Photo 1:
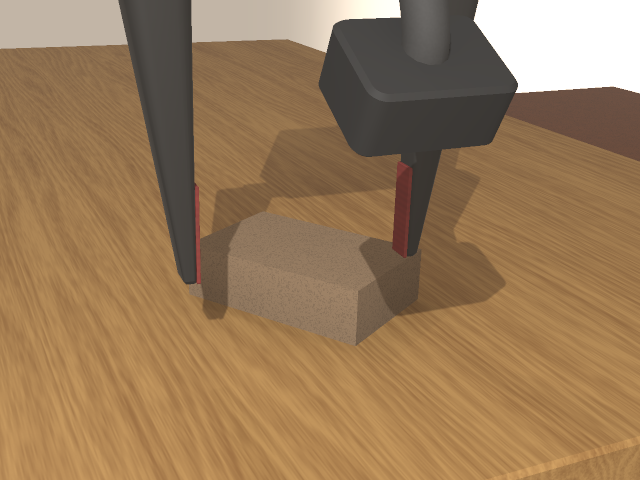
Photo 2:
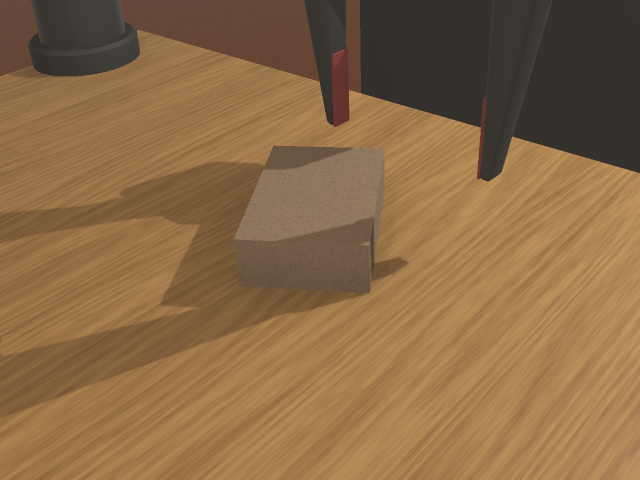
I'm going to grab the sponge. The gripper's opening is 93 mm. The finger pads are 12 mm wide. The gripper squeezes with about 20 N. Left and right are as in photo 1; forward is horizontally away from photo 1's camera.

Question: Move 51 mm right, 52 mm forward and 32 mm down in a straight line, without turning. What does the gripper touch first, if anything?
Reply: The sponge
